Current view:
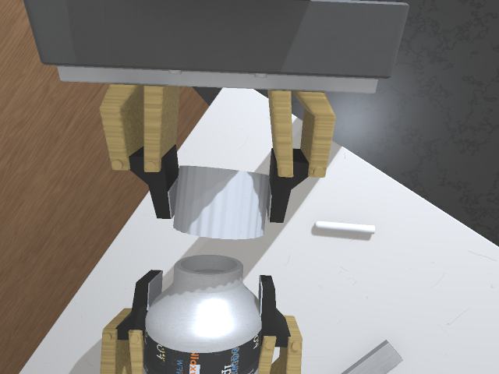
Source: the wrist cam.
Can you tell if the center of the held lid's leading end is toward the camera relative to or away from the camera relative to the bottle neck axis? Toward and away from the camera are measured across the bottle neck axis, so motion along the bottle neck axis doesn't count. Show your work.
Leading end at (219, 229), bottle neck at (209, 263)
Gap along the axis ≈ 24.1 mm
Pushed straight on, it lands at (217, 272)
Its miss has a component of 9.3 px toward the camera
Scale that way ≈ 0.55 px/mm
Offset = 9.3 / 0.55 = 16.9 mm
Answer: Toward

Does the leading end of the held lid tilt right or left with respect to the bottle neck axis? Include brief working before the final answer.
Leading end at (219, 229)
30 mm back along its center line: (224, 174)
If it were straight, that would be at (222, 174)
The difference has a component of 2.7 px right
At about 1.83 px/mm, that's 2.7 / 1.83 = 1.5 mm
Its back end leans asin(1.5 / 30) = 3° that way, so its leading end points left
Answer: Left

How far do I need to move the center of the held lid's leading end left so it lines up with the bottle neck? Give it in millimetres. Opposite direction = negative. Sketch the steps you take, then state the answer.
Leading end at (219, 229), bottle neck at (209, 263)
Gap along the axis ≈ 24.1 mm
Pushed straight on, it lands at (217, 272)
Its miss has a component of 8.1 px right
Scale that way ≈ 1.73 px/mm
Offset = 8.1 / 1.73 = 4.7 mm
Answer: 4.7
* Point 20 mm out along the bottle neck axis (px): (211, 230)
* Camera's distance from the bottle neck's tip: 16.3 cm
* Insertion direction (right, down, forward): [-0.05, 1.00, -0.01]
